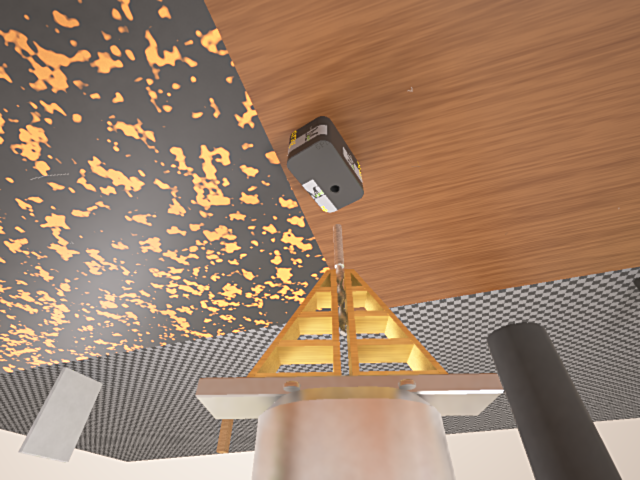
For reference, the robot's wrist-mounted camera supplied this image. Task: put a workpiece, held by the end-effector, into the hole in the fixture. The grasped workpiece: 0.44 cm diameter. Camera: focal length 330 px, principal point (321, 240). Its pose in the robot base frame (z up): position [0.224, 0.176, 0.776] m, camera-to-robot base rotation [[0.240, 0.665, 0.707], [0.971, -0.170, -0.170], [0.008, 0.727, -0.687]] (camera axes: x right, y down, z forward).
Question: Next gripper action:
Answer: It's lined up and straight, so push it straight in.

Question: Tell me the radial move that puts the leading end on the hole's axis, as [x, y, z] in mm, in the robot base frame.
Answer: [0.4, -0.1, 0.0]

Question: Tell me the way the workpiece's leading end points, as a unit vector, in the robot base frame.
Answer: [0.00, 0.00, -1.00]

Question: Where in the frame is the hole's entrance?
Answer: (335, 189)

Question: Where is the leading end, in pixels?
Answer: (337, 226)

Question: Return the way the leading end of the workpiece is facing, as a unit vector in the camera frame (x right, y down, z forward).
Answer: [-0.01, -0.73, 0.69]

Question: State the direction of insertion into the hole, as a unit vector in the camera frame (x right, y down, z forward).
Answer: [-0.01, -0.73, 0.69]

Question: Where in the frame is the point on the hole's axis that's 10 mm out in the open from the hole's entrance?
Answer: (335, 200)

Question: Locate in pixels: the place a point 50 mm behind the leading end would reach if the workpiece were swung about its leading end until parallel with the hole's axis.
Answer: (342, 311)

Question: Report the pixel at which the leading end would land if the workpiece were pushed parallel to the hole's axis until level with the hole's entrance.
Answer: (335, 188)

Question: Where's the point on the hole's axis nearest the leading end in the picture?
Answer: (337, 226)
